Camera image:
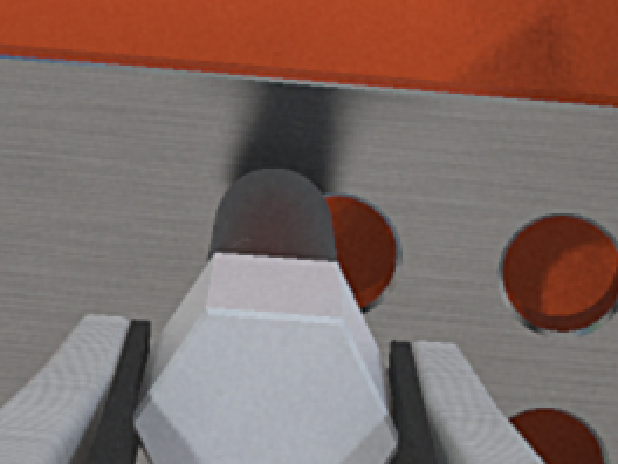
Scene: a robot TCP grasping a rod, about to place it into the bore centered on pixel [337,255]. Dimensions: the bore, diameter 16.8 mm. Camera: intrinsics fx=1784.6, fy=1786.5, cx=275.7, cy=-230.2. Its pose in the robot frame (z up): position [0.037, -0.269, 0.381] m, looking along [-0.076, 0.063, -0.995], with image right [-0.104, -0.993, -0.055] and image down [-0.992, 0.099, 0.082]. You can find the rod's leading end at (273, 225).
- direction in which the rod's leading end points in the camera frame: [0.01, 0.02, 1.00]
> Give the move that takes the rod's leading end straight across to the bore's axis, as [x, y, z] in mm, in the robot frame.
[-7.5, -8.0, 0.0]
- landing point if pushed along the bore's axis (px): (276, 208)
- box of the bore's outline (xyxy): [278, 197, 397, 313]
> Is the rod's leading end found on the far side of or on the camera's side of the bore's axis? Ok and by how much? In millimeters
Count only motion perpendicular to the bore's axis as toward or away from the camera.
camera's side, 5.7 mm
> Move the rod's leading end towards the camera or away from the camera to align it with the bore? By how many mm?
away, 5.7 mm
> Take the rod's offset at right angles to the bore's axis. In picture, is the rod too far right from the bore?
No
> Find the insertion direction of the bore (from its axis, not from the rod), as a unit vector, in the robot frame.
[0.00, 0.00, -1.00]
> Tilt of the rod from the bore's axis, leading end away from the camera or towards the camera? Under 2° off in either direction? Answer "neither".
away
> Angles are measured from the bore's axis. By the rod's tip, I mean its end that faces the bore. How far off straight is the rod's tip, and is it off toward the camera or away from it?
6°, away from the camera
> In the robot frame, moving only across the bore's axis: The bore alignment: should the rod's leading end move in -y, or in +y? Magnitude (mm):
-y, 8.0 mm
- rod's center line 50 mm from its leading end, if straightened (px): (247, 379)
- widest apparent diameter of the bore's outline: 119 px
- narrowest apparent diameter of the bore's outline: 115 px
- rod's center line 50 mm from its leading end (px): (269, 331)
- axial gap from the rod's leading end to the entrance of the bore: 7.0 mm
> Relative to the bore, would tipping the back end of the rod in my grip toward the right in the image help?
No
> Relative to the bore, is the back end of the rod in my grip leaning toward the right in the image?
Yes
